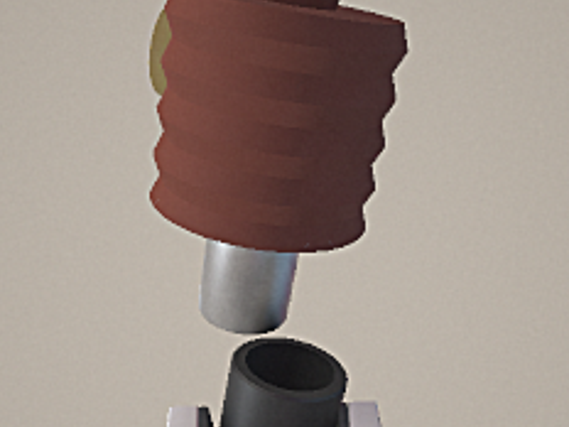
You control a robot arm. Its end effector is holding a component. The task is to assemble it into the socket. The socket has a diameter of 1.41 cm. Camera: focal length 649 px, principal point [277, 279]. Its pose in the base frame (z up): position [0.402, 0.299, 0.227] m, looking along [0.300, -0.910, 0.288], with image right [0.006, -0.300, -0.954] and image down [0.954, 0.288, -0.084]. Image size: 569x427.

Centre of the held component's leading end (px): [242, 311]
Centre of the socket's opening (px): [290, 365]
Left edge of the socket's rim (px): [245, 356]
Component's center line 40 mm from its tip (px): [286, 36]
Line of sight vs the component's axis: 60 degrees
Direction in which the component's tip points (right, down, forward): [-0.16, 0.88, 0.44]
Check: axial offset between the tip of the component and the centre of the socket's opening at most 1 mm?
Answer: No
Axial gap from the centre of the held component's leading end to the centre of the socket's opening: 6.8 mm
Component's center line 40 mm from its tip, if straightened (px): [292, 36]
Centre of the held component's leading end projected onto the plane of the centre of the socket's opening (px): [235, 350]
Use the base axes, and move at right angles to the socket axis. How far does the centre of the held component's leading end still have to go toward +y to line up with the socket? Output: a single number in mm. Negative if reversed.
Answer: -0.9
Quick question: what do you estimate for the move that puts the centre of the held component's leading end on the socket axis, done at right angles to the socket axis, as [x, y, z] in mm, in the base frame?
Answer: [1.8, -0.9, -8.7]
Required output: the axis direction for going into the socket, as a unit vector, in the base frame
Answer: [0.98, -0.04, 0.21]
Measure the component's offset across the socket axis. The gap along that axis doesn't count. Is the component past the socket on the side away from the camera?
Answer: Yes
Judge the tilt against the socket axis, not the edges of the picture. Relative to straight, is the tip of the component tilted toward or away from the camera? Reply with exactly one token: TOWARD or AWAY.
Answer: AWAY
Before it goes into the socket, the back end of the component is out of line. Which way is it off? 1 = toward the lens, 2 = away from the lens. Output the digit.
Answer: 1
